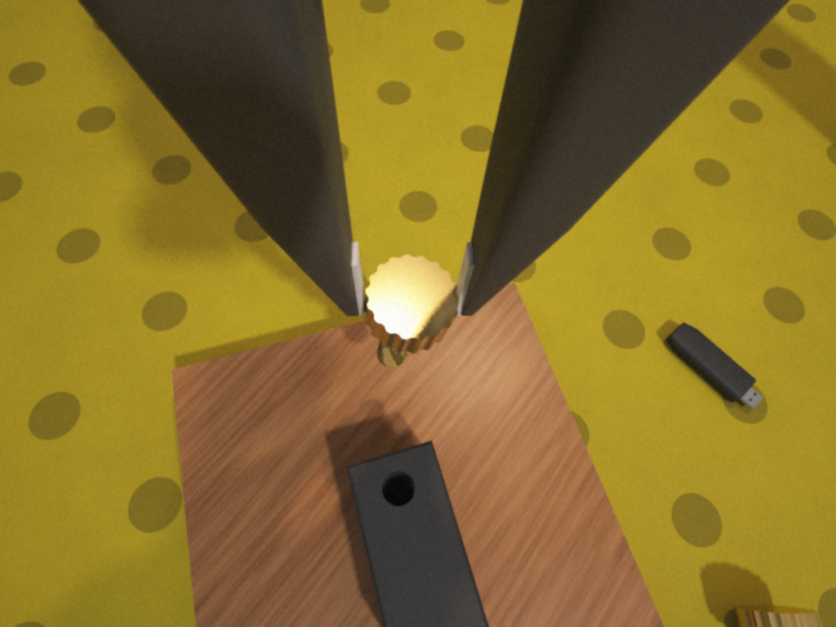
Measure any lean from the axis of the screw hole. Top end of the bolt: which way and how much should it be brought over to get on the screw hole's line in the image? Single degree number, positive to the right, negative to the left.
-8°
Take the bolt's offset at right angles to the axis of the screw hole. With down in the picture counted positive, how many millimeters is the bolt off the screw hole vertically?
-41.5 mm
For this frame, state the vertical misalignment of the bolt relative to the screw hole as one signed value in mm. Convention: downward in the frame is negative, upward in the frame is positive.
+41.5 mm
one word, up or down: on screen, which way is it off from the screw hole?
up
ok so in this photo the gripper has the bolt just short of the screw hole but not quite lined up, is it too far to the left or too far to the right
too far to the left
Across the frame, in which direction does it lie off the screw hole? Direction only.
left
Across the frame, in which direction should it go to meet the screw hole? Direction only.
right
